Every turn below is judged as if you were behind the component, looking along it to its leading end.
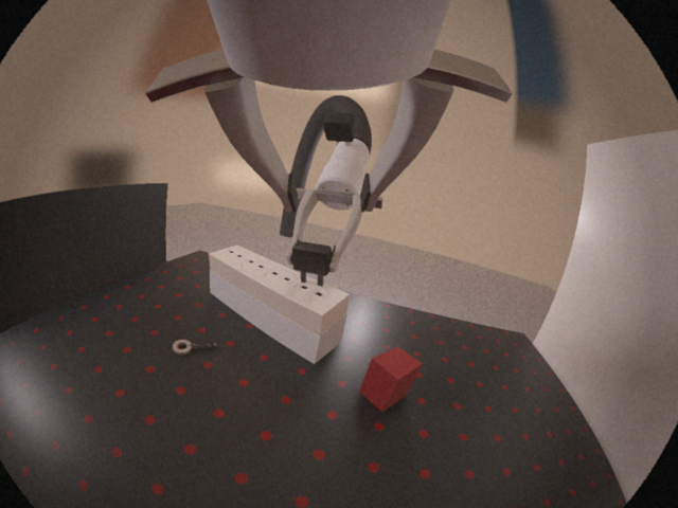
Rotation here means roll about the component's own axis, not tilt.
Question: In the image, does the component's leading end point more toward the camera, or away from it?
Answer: away
